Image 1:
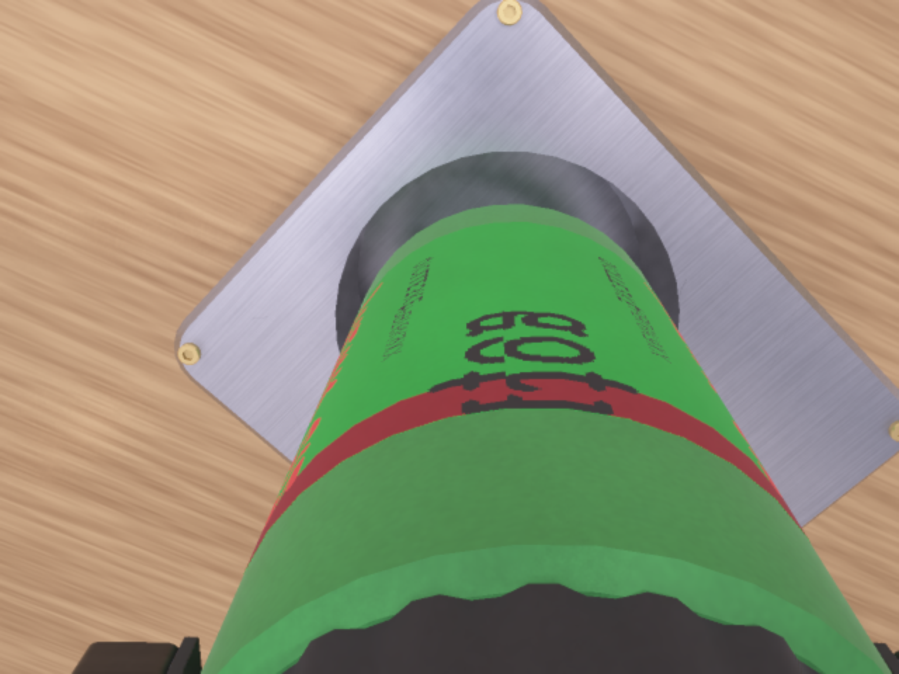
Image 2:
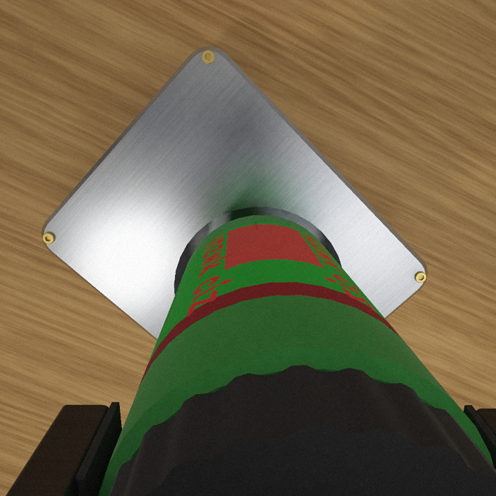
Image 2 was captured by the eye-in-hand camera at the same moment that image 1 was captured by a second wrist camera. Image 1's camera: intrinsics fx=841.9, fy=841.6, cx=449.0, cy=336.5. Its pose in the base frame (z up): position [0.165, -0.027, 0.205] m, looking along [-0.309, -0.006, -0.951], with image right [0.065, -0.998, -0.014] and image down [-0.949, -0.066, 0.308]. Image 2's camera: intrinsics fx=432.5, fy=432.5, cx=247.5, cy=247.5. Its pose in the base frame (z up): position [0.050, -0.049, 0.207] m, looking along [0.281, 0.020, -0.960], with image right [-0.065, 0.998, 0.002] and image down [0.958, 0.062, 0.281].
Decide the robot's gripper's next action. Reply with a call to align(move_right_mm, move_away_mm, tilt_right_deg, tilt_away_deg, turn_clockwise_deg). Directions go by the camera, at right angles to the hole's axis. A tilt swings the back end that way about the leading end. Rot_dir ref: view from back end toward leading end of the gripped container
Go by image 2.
align(-0.3, 3.3, -2, 2, 0)
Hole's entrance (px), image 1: (506, 325)
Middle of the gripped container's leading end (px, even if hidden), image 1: (507, 352)
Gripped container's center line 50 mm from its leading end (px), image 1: (516, 484)
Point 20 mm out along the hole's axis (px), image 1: (512, 358)
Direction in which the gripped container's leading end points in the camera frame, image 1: [0.04, -0.35, 0.94]
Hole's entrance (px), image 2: (259, 290)
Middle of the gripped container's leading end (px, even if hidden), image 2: (259, 289)
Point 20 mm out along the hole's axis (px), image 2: (260, 311)
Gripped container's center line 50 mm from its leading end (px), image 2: (269, 349)
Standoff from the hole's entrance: 6.9 mm
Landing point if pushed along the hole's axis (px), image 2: (259, 283)
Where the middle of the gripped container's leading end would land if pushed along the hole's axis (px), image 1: (505, 341)

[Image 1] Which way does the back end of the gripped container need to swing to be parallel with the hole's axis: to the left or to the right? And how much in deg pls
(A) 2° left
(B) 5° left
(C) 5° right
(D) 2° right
D

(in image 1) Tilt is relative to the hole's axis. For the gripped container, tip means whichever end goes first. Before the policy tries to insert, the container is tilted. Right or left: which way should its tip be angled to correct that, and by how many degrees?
Left, 2 degrees
